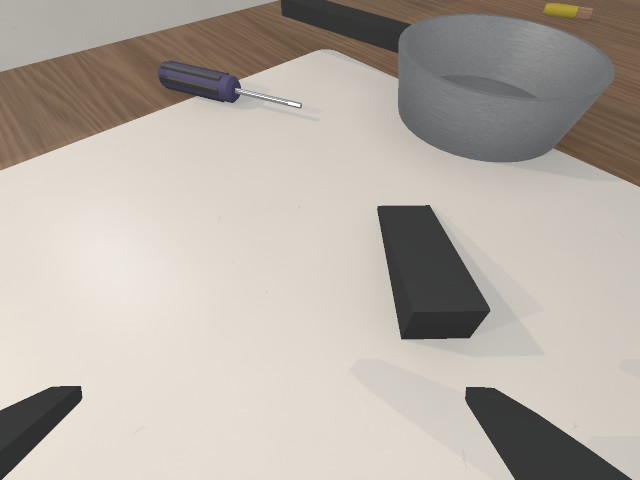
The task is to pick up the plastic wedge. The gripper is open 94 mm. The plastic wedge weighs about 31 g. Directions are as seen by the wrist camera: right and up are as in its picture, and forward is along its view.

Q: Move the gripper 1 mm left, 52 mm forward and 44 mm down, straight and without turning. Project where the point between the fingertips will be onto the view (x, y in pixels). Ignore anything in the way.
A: (289, 447)

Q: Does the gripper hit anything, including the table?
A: Yes

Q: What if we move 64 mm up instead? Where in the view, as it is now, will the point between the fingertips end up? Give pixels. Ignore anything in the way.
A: (274, 131)
